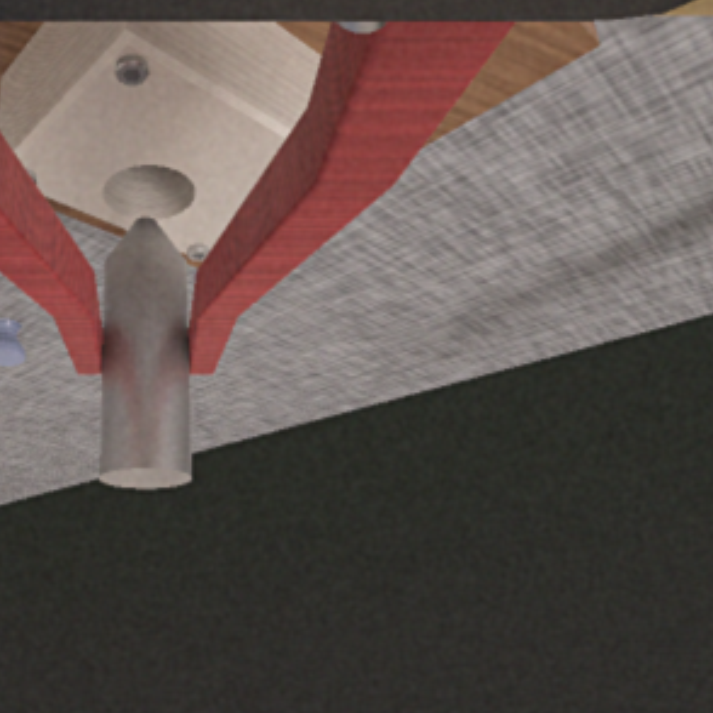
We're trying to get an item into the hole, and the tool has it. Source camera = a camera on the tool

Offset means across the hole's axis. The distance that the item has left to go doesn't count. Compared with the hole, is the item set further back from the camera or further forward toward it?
Further forward

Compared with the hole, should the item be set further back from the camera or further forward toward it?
Further back

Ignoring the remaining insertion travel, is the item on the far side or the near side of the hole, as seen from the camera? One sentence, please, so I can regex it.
It is on the near side.
